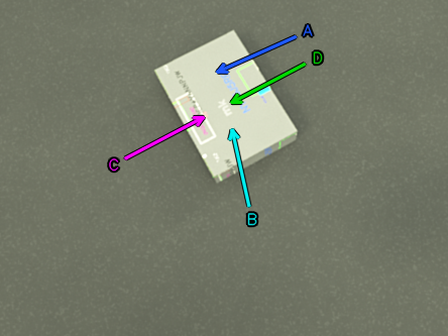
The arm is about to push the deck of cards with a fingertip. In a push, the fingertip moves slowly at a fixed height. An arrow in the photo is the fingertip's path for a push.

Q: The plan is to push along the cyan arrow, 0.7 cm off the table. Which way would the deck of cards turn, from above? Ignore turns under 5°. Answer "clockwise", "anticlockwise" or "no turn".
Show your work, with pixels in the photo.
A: The push goes from (248, 205) to (232, 130).
In the photo, it goes mostly up.
The center of mass is at (225, 105).
The push's line passes through the center of mass.
Pushing up, through the center of mass, slides it with almost no turn.
Answer: no turn
